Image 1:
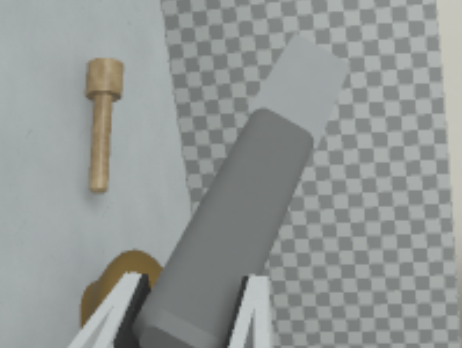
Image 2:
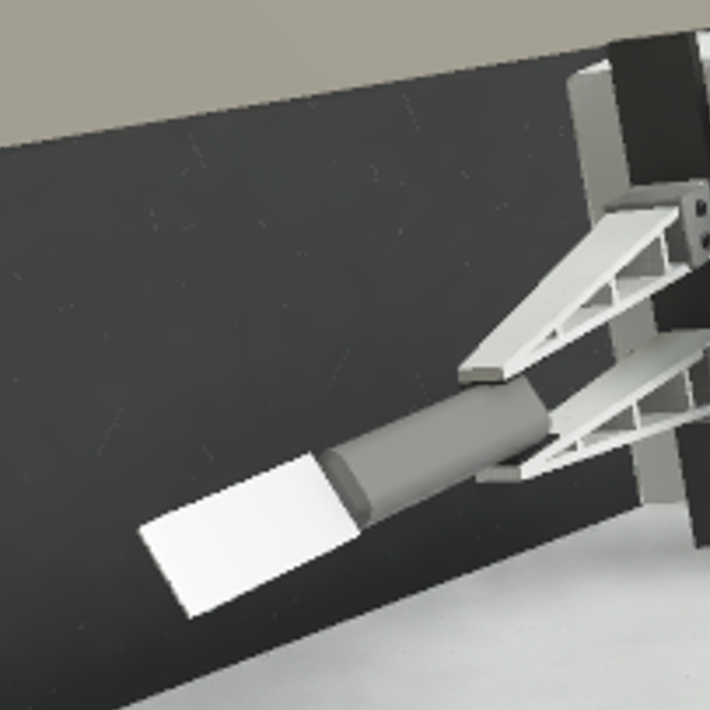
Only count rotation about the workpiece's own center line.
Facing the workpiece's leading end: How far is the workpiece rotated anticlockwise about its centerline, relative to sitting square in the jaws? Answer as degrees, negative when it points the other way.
31
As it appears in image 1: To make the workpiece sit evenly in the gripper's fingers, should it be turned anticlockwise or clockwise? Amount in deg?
31° anticlockwise
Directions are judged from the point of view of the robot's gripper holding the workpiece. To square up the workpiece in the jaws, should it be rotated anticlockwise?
yes
